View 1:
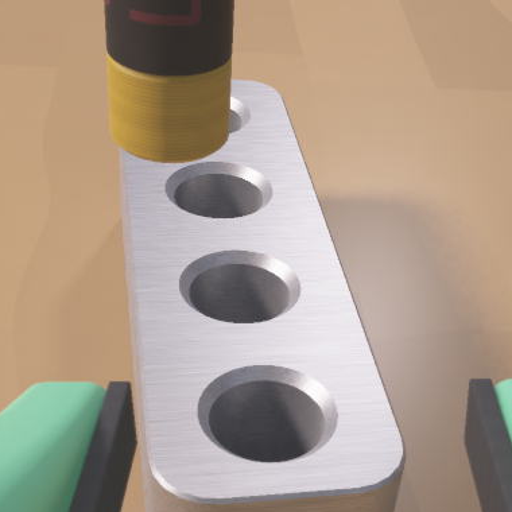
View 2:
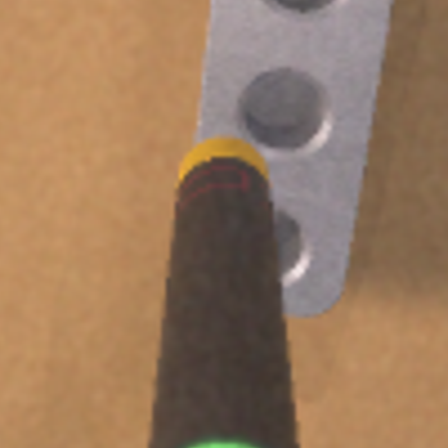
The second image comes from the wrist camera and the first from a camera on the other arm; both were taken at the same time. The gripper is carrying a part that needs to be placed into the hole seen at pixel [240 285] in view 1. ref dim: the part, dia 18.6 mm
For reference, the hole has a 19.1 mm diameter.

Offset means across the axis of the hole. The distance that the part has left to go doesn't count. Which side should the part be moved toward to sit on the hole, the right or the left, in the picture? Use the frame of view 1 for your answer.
right
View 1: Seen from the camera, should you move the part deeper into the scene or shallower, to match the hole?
Deeper
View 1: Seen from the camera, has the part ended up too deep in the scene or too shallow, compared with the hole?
Too shallow
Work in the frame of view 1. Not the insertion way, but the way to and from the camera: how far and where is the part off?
8 mm too close to the camera
